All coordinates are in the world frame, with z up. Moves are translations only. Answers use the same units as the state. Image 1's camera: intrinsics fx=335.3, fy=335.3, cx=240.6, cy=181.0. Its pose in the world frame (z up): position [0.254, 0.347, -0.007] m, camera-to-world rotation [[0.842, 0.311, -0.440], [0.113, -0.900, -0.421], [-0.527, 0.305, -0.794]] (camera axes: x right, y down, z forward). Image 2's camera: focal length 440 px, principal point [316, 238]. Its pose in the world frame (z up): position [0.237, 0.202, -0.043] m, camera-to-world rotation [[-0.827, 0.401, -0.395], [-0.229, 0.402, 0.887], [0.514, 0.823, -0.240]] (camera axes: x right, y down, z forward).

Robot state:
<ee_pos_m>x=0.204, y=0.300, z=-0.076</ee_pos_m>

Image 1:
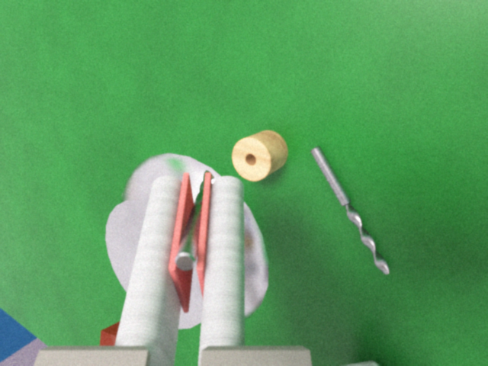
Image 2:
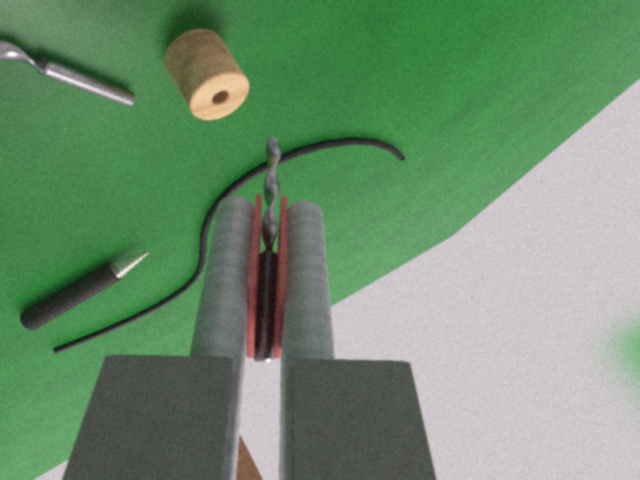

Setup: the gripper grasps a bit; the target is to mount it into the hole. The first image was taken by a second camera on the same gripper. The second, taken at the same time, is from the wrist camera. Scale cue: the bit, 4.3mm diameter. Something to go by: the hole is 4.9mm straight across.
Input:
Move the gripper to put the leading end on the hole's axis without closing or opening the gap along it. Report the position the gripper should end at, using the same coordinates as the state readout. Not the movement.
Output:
x=0.210, y=0.302, z=-0.076
